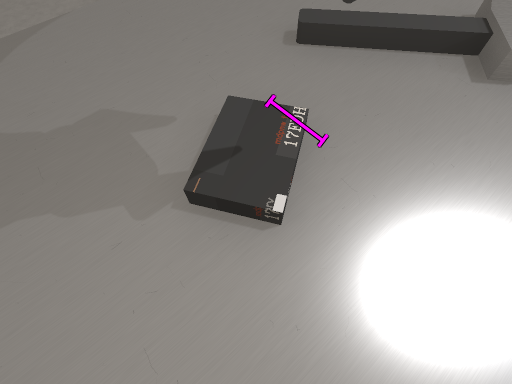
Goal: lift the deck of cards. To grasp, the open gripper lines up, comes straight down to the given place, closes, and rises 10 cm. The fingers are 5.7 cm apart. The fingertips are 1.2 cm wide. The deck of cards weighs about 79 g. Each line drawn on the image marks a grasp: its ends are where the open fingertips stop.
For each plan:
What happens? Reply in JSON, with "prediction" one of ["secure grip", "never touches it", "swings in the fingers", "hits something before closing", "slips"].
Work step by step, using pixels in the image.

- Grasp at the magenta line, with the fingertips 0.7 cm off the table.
Open fingertips: [270, 101] and [322, 140]
Way in: clear.
The fingers overlap it by 1.0 cm from their tips.
They meet a corner or a slope.
That's too steep for friction to hold.
Answer: {"prediction": "slips"}
